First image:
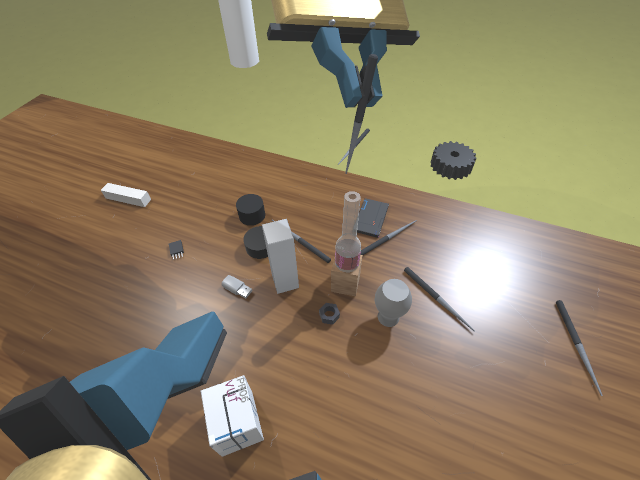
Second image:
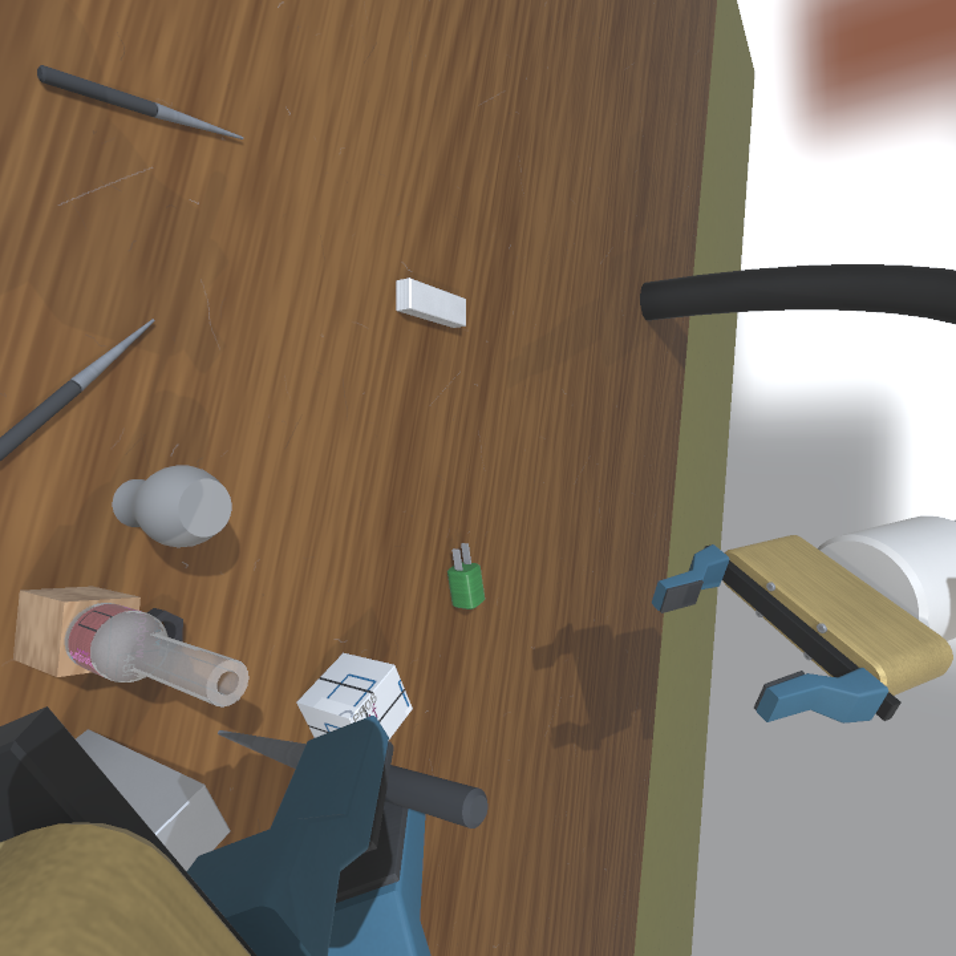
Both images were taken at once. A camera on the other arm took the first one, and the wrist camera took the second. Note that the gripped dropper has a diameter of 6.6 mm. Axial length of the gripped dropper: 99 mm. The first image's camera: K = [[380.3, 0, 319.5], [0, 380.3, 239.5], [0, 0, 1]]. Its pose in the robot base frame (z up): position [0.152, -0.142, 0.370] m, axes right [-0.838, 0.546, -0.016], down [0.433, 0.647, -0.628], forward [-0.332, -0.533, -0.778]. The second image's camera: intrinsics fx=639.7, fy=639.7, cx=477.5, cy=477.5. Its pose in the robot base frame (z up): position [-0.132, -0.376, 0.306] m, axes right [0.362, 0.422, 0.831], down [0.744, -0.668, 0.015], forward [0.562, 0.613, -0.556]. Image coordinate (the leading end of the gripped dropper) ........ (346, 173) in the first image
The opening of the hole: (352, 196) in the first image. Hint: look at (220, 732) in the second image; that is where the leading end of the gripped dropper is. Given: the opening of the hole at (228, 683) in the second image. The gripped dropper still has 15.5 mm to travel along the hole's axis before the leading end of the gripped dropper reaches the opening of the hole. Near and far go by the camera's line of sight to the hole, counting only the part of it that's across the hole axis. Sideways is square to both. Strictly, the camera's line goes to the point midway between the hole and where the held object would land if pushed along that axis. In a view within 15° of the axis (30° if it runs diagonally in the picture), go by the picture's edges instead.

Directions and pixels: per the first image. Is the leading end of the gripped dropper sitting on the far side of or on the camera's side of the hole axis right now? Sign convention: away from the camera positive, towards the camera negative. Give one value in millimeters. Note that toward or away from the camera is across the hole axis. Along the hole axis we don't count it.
12.0
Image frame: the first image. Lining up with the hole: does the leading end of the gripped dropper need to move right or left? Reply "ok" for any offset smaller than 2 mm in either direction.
right
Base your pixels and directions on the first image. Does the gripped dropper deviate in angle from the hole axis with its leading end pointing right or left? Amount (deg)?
left, 8.2°
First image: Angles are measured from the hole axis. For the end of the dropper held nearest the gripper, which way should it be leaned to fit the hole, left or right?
left
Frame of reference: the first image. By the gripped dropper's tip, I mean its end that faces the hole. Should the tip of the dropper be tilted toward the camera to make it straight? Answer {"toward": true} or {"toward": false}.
{"toward": false}
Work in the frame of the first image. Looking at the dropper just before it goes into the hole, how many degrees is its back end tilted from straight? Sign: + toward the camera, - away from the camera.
-4.2°
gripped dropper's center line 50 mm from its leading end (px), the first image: (358, 120)
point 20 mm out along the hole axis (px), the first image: (354, 178)
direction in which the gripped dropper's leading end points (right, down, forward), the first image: [-0.15, 0.71, 0.69]
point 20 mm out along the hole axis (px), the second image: (265, 697)
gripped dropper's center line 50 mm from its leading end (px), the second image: (321, 762)
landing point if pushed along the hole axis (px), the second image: (191, 719)
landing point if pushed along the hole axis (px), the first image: (345, 187)
